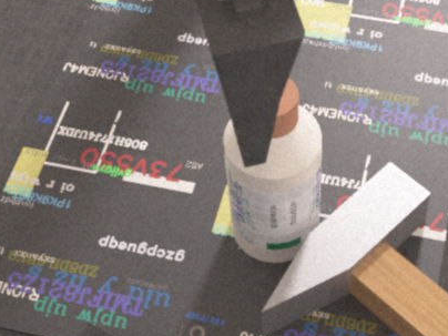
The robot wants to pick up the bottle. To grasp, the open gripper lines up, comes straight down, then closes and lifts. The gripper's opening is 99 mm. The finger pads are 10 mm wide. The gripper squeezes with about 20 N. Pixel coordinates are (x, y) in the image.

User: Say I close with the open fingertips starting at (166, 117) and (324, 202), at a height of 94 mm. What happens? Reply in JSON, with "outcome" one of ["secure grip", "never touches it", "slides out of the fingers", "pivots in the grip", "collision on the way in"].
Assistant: {"outcome": "slides out of the fingers"}
